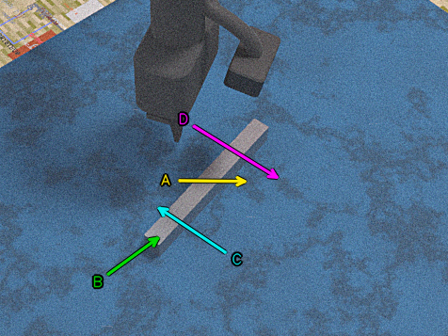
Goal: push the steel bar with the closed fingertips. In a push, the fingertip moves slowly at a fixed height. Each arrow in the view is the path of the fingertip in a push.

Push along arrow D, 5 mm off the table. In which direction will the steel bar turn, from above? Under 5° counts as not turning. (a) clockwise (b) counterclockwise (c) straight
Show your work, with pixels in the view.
The push goes from [194, 126] to [276, 177].
In the view, it goes mostly right.
The center of mass is at [208, 184].
The push's line passes above the center of mass.
Pushing right, above the center of mass, turns it clockwise.
Answer: a
